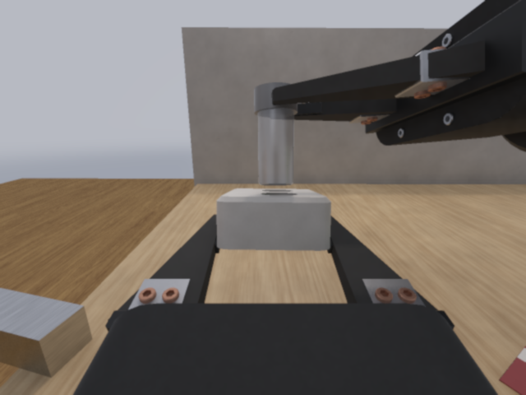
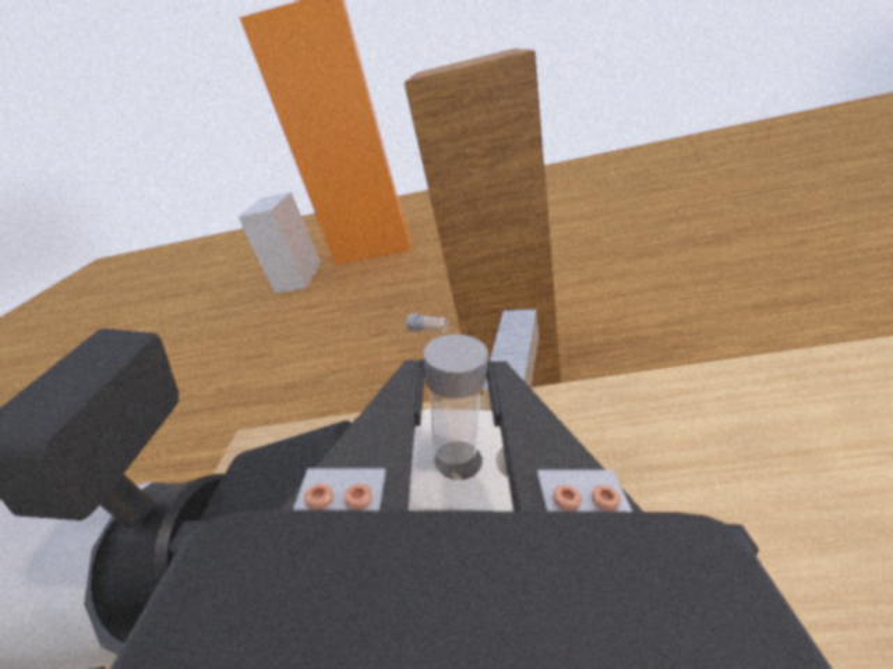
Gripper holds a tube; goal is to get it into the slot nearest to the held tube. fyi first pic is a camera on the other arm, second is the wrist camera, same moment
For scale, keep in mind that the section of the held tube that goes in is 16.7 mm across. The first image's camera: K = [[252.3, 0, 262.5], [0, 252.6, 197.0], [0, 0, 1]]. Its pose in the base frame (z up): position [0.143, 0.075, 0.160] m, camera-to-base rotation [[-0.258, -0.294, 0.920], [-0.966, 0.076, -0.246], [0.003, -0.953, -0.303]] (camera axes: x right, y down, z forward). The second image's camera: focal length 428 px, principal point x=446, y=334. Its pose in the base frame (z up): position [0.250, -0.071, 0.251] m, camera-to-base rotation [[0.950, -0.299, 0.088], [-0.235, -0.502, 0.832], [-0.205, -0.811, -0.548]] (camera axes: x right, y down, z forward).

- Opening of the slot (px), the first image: x=279, y=193
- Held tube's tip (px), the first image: x=275, y=184
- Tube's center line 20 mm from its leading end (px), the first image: x=275, y=142
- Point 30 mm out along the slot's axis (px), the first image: x=280, y=131
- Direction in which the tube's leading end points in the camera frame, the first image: [0.01, 0.99, 0.10]
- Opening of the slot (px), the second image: x=458, y=459
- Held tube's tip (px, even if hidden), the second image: x=454, y=447
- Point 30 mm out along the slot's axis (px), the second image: x=460, y=400
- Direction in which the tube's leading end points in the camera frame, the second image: [0.00, 0.83, 0.55]
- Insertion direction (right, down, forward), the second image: [0.00, 0.82, 0.57]
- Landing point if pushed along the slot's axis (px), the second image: x=454, y=455
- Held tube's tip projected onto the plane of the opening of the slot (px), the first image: x=275, y=194
